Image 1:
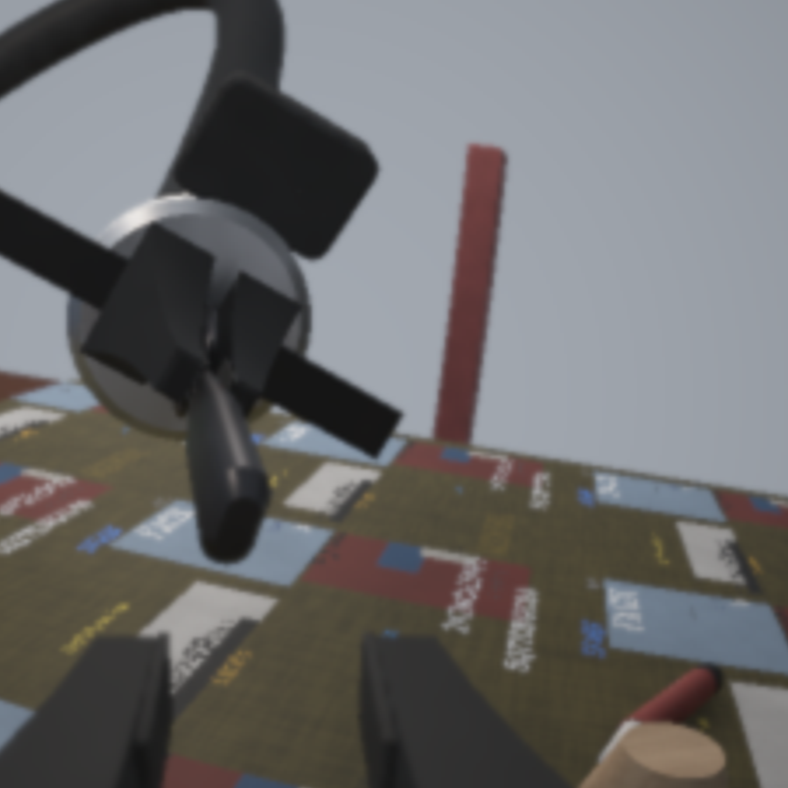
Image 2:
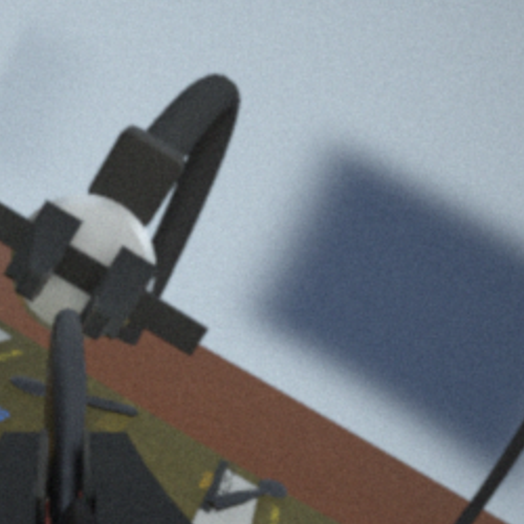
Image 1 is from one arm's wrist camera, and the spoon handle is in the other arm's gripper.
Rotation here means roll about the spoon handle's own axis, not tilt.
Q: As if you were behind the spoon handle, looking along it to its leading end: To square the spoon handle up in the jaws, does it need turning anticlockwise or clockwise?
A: Anticlockwise

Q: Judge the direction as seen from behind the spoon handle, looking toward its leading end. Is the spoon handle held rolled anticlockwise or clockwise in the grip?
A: Clockwise

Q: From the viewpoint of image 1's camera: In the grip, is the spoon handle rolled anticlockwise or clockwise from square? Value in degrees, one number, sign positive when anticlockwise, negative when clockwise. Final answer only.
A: 11

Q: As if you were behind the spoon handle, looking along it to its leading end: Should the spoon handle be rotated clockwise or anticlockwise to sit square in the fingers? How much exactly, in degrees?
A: 11° anticlockwise
